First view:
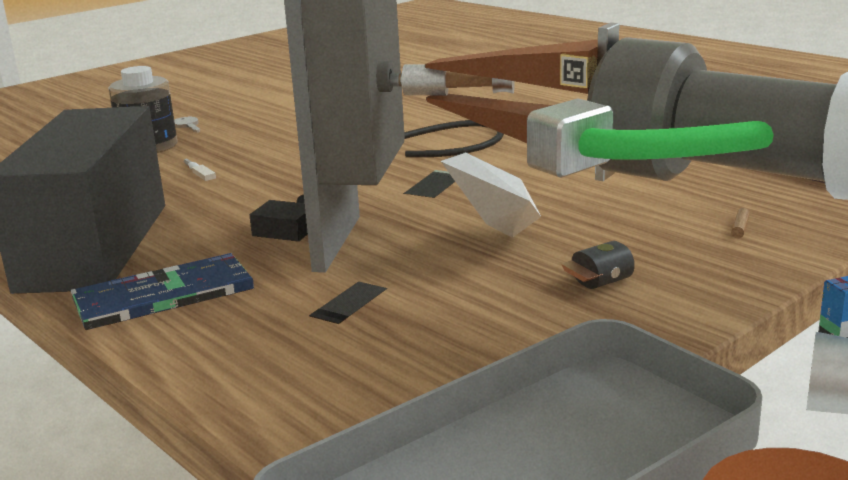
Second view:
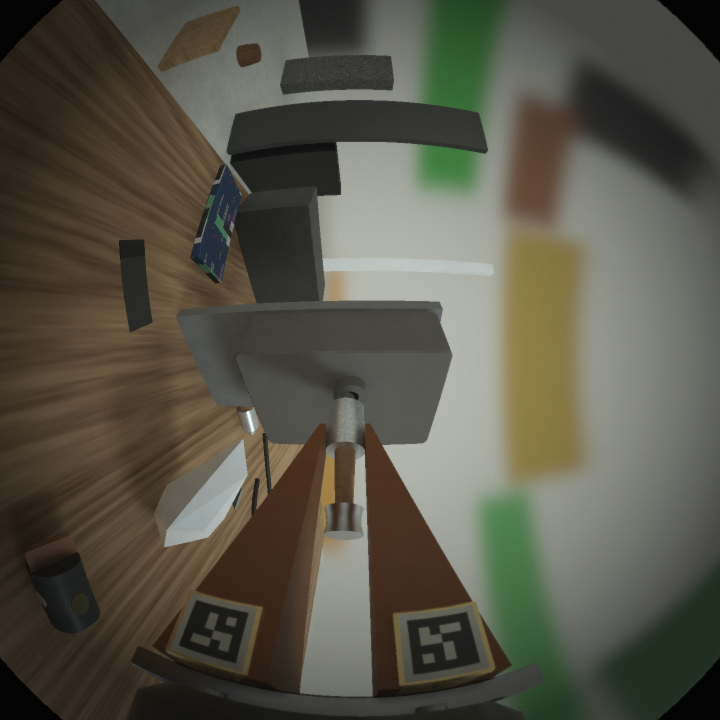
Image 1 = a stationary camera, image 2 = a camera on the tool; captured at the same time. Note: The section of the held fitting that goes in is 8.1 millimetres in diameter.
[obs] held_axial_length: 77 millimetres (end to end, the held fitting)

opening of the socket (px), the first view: [390, 76]
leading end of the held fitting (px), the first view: [390, 80]
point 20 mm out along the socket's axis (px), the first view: [421, 76]
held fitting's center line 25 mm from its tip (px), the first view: [430, 79]
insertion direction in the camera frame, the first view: [-0.98, -0.03, 0.18]
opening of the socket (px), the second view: [350, 397]
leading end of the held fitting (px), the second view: [346, 396]
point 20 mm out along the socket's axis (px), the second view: [350, 426]
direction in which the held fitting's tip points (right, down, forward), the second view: [-0.01, -0.67, 0.74]
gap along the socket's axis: 0.2 mm
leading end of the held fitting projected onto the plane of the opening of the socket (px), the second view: [346, 396]
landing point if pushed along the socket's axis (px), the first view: [390, 80]
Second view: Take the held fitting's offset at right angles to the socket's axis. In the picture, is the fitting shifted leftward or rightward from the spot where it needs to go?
It's shifted leftward.
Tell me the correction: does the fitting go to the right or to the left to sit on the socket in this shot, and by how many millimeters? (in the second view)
To the right, 2.3 millimeters
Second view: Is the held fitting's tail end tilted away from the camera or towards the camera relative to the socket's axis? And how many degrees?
0.0°
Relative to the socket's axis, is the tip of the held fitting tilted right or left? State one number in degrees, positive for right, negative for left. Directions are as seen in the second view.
0.0
